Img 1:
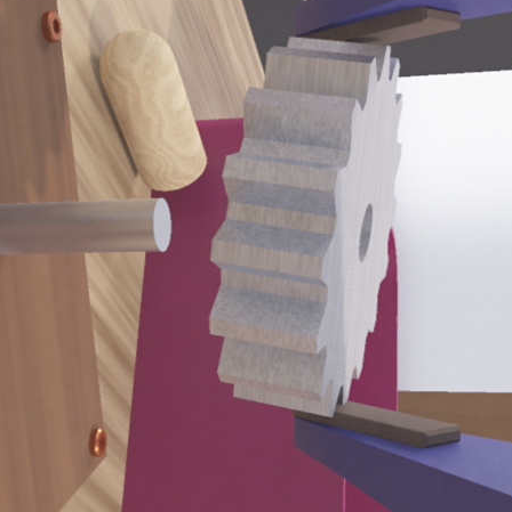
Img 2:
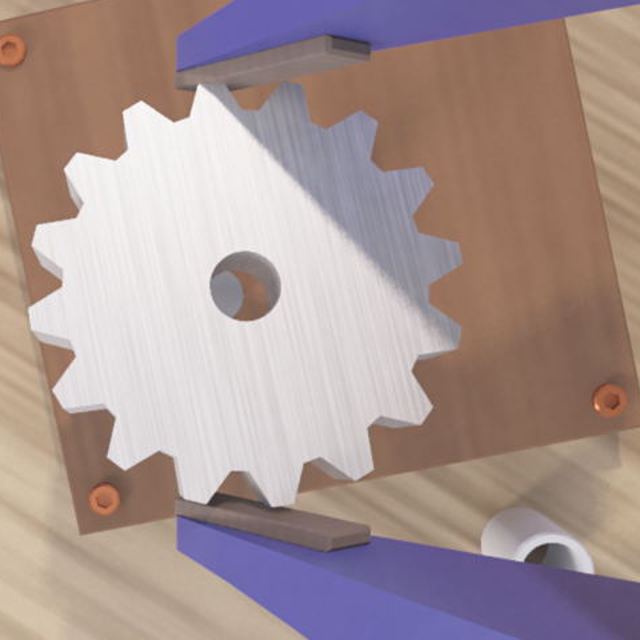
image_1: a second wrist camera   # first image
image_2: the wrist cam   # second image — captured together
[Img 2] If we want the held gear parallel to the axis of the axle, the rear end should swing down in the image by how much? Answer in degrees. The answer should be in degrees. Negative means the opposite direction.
10
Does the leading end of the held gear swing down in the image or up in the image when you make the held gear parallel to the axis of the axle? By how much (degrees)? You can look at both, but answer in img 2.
up, 10°
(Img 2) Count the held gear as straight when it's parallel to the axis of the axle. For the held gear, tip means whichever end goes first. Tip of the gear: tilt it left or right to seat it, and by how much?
Right by 3°
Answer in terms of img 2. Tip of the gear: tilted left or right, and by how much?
Left by 3°
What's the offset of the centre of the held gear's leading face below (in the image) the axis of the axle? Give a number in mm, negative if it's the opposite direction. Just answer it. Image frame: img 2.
0.3
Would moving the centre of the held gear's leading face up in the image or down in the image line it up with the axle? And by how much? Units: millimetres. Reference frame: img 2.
up, 0.3 mm
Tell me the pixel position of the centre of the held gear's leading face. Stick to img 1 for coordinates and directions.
(273, 218)
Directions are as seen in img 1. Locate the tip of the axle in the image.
(162, 224)
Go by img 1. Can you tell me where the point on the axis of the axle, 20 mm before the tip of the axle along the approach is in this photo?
(298, 220)
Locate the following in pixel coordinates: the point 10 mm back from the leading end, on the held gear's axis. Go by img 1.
(343, 229)
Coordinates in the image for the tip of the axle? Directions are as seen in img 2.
(215, 295)
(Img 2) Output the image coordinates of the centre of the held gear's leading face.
(235, 302)
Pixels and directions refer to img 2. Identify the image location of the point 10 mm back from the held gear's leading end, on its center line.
(242, 290)
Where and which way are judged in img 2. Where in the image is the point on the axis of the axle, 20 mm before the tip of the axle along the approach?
(218, 300)
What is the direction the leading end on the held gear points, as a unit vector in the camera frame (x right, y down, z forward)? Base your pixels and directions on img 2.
[0.01, 0.15, 0.99]
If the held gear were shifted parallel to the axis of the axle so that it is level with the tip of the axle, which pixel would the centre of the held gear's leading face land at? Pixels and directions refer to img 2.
(230, 298)
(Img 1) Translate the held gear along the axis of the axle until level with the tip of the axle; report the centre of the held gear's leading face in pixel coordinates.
(157, 222)
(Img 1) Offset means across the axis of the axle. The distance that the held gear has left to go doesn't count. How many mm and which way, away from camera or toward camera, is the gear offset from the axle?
2.1 mm toward the camera.
